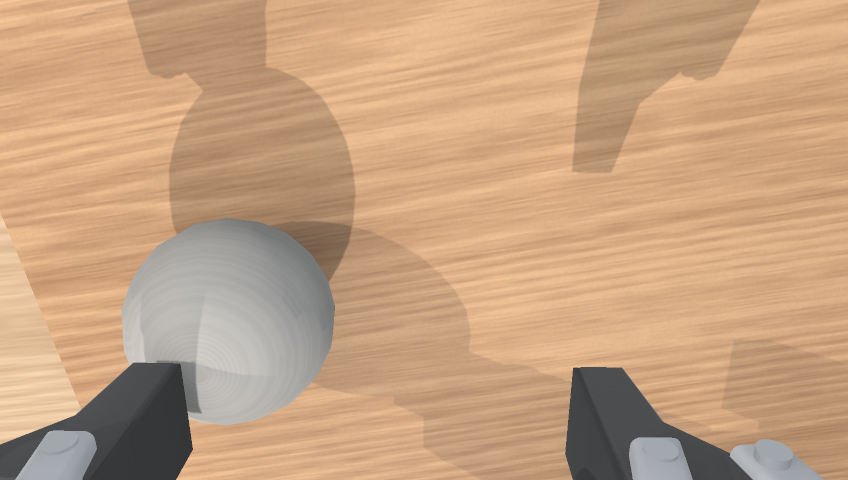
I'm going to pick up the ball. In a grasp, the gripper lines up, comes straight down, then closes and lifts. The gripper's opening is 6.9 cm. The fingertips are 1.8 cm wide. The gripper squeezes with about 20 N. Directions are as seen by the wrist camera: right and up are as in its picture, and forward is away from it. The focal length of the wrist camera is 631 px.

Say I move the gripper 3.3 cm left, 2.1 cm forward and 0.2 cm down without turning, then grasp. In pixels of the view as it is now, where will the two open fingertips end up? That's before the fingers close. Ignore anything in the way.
(70, 388) and (391, 392)

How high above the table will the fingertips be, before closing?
2.5 cm

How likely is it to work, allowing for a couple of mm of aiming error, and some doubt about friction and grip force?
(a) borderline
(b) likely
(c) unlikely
a
